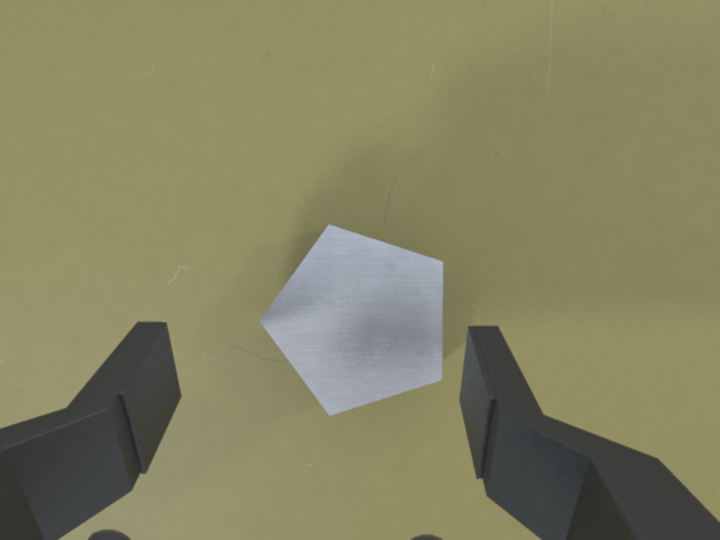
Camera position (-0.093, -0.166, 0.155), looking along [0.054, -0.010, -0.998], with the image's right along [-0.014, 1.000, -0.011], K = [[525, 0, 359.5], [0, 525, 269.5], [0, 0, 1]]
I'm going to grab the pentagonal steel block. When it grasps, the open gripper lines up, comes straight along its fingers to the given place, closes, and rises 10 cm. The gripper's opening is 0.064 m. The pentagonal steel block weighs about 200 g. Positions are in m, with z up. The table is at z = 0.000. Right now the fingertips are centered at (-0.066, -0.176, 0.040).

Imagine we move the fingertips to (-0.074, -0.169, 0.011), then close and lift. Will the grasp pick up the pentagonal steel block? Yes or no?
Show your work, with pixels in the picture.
Open fingertips: (238, 309) and (472, 312)
Their height above the table: 0.011 m
Way in: clear.
The fingers overlap it by 0.008 m from their tips.
Width at the pads: 0.048 m
Once gripped, the pads press on it head-on.
Weight: about 200 g
Center of mass: (360, 317)
The pads can hold that.
Answer: Yes
